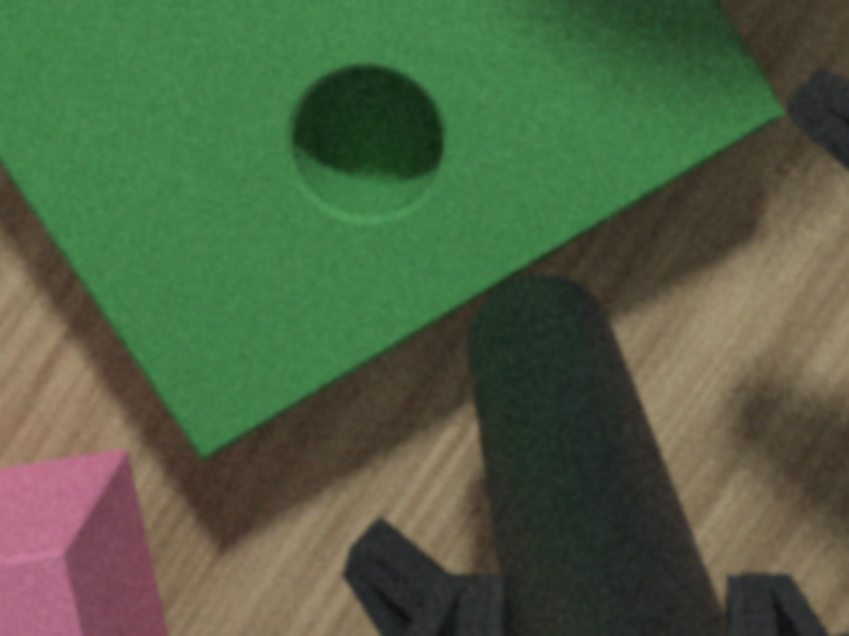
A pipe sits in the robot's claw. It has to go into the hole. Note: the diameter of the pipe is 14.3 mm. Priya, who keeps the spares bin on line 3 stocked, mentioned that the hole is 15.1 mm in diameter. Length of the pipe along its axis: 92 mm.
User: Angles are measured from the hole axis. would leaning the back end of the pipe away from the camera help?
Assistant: yes
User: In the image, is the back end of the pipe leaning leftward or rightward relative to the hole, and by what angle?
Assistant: Rightward, 6.8°
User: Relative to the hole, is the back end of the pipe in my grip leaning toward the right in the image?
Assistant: Yes
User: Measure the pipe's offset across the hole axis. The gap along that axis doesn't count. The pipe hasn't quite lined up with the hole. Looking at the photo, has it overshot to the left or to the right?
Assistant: It has overshot to the right.
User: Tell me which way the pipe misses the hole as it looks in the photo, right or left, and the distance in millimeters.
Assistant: Right, 21.3 millimeters
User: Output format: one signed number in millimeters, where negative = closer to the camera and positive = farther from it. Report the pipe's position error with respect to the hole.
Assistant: 13.7
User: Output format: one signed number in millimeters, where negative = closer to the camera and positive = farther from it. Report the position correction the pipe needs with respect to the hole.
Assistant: -13.7
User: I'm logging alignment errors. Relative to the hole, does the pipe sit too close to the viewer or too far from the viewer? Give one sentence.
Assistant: It sits too far from the viewer.
